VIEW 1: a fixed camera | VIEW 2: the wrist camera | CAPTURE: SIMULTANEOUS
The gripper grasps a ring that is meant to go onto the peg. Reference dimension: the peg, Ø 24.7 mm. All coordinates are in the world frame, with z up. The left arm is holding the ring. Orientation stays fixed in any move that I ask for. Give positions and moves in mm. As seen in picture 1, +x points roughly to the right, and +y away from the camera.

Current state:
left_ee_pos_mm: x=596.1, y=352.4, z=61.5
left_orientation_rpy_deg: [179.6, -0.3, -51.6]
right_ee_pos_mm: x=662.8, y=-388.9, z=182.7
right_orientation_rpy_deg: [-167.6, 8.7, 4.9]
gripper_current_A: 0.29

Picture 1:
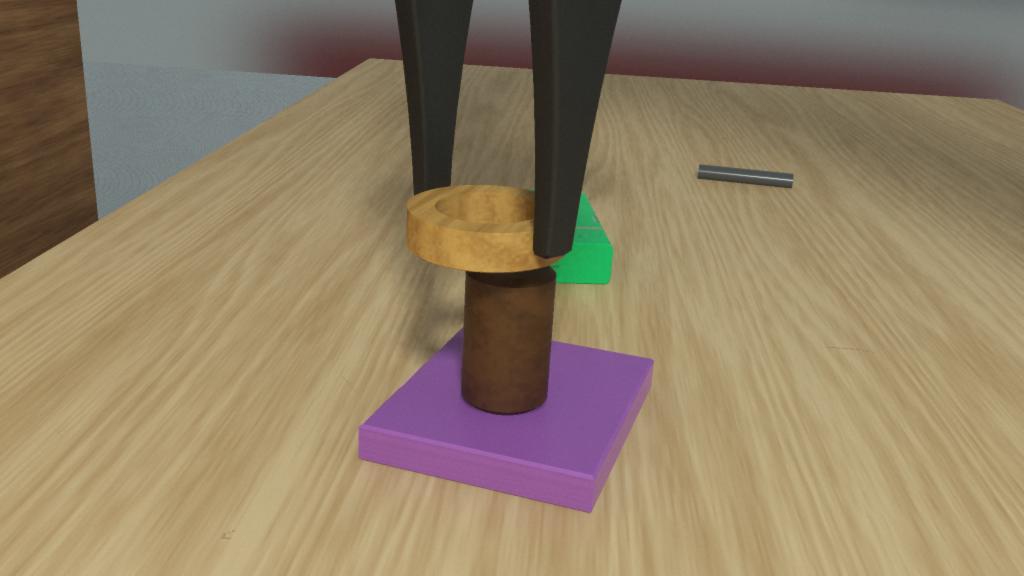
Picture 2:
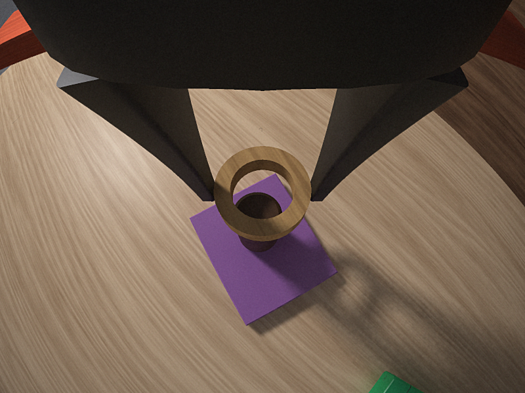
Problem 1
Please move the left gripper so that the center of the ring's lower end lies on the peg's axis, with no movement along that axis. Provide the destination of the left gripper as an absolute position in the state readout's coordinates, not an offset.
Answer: x=603.1, y=354.5, z=61.5
